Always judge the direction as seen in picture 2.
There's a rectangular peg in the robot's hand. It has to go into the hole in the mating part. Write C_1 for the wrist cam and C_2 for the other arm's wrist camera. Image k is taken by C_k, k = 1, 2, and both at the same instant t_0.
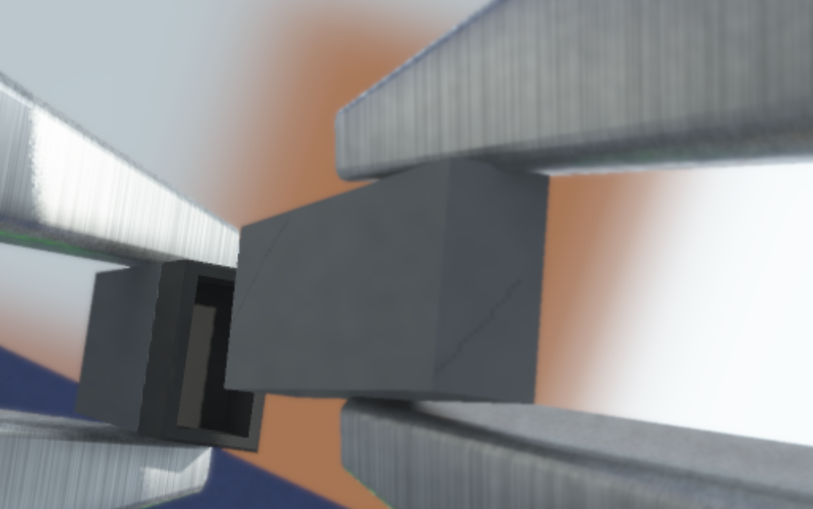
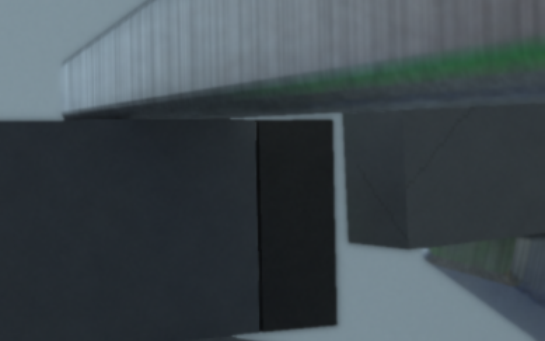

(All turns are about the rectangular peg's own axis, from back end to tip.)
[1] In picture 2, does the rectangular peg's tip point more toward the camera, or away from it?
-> Toward
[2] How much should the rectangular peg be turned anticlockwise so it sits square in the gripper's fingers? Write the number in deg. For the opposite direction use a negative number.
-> -10
